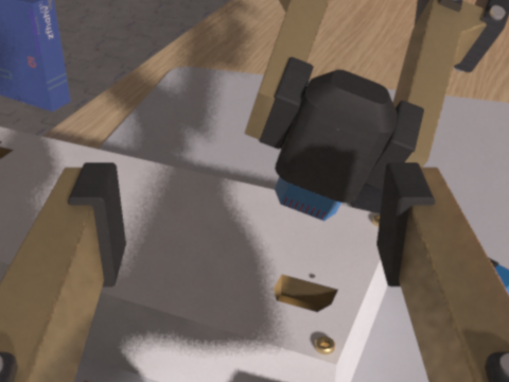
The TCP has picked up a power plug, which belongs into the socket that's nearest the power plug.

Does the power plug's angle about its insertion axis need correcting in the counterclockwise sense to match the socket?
No.
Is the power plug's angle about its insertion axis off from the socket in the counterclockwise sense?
Yes.
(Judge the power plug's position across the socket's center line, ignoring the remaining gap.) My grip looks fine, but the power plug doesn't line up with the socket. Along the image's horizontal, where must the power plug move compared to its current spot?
To the right of it.
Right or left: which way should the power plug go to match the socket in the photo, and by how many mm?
Right, 1.1 mm
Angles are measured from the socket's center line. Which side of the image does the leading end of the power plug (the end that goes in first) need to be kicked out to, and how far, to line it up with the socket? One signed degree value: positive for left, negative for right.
-17°
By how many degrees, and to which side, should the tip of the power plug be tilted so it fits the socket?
17° to the right
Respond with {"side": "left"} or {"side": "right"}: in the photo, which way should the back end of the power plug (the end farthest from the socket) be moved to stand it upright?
{"side": "left"}
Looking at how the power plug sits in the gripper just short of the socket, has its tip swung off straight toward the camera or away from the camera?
Its tip has swung 9° away from the camera.
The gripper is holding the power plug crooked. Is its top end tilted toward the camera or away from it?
toward
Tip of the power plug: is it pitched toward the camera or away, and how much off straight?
Away, 9°
